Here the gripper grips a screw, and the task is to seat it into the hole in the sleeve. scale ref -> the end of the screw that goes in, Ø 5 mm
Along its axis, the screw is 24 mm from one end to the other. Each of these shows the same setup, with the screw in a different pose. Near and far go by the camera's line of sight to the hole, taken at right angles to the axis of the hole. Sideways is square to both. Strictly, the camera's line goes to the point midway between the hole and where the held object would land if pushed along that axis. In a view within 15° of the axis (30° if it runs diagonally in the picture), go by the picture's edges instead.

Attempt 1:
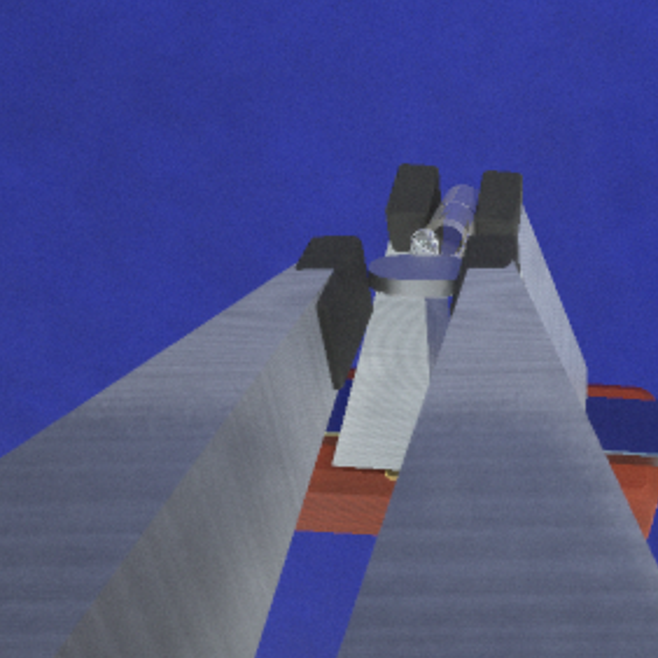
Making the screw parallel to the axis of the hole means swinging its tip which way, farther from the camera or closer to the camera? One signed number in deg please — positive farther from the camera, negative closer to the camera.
-5.6
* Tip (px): (424, 241)
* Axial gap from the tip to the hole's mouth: 0.5 mm

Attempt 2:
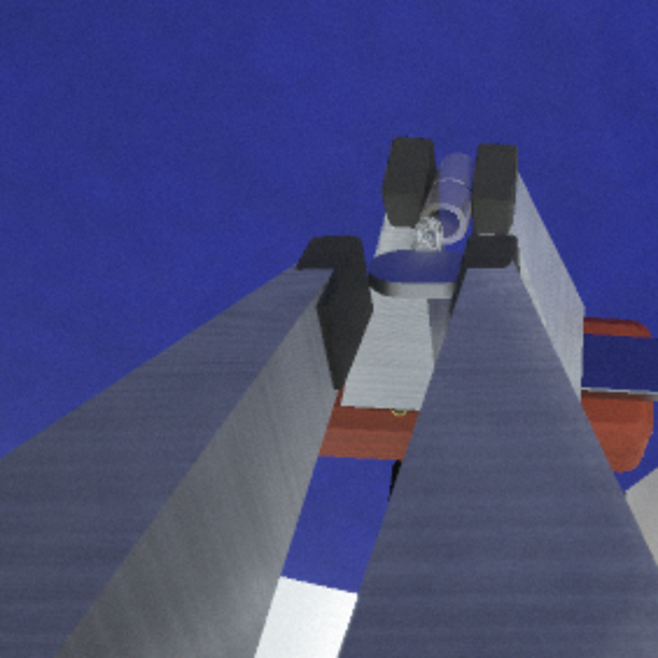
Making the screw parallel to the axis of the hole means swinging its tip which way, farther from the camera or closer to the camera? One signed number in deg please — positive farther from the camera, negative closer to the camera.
-6.6
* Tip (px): (428, 228)
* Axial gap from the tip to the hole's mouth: 2.3 mm

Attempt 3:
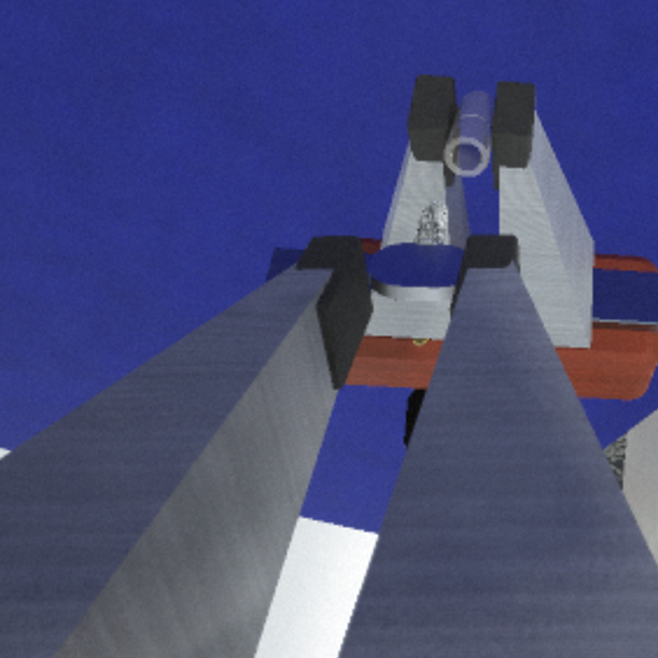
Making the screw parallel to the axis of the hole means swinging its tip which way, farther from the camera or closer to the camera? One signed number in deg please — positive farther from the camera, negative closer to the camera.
0.6
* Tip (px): (435, 212)
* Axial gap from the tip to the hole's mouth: 16.8 mm

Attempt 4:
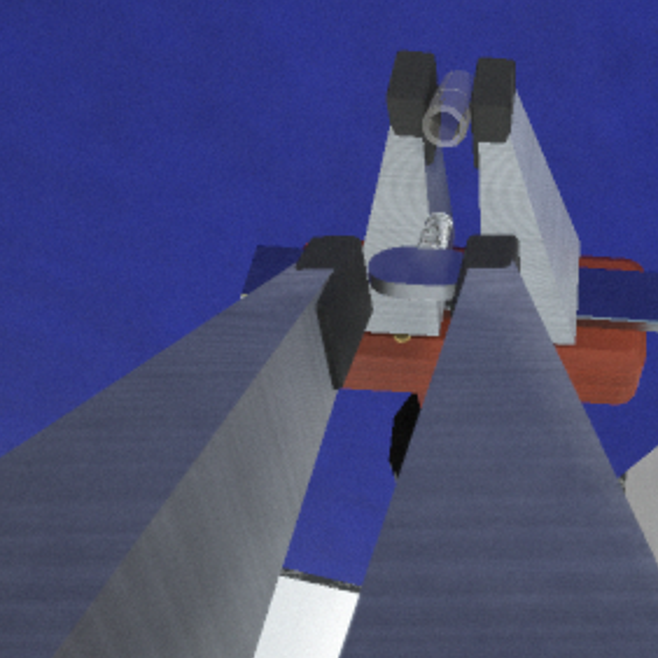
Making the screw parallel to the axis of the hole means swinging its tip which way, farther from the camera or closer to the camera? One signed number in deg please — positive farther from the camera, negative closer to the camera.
-0.7
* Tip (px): (439, 223)
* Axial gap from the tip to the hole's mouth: 19.3 mm

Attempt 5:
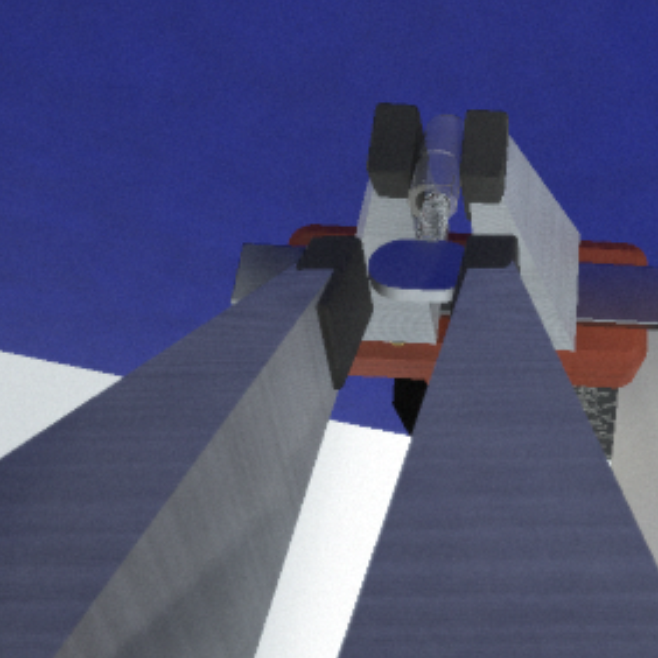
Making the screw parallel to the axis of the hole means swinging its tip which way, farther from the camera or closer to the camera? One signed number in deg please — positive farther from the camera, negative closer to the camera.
-0.7
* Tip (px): (437, 202)
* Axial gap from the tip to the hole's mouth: 0.2 mm

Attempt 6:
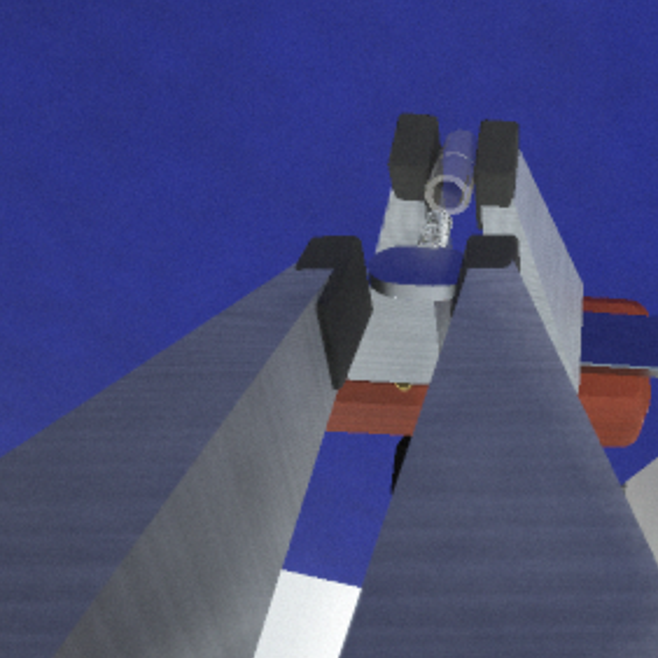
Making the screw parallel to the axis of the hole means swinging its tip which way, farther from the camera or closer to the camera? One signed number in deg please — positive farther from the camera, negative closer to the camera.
0.0
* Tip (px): (439, 220)
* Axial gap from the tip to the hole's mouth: 10.6 mm
